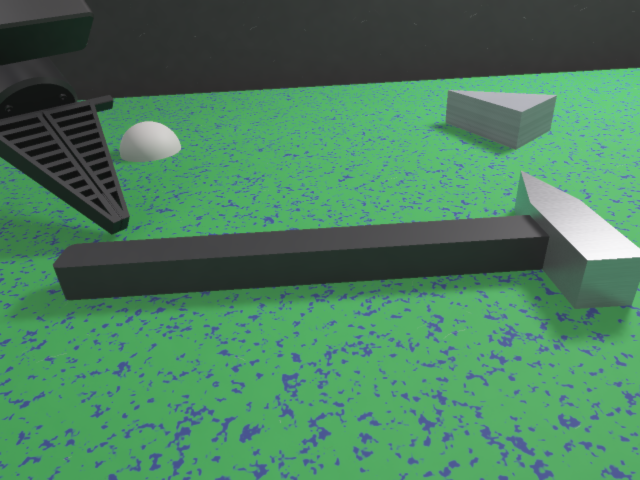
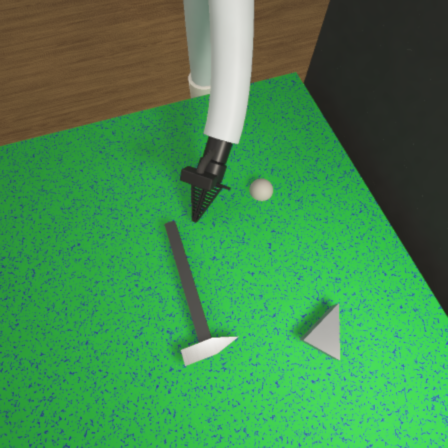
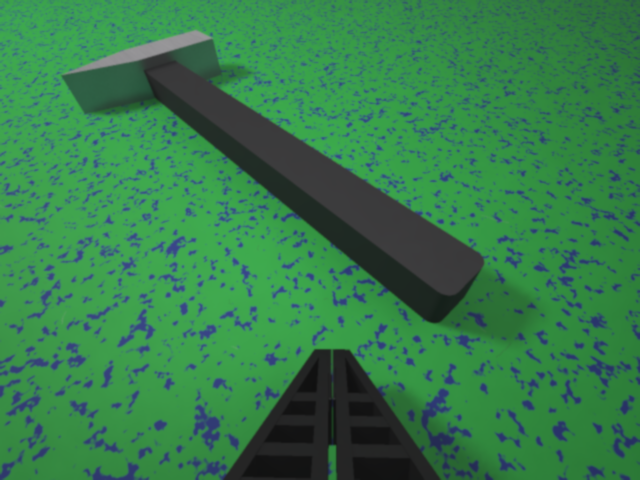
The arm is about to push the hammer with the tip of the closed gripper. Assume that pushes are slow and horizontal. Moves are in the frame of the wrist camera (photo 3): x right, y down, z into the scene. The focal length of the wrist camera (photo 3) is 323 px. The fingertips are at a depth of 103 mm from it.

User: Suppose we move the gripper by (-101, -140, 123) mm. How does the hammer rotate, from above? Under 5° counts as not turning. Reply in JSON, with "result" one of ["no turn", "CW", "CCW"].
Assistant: {"result": "CCW"}

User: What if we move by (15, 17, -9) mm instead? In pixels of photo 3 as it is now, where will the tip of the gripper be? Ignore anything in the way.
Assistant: (386, 440)
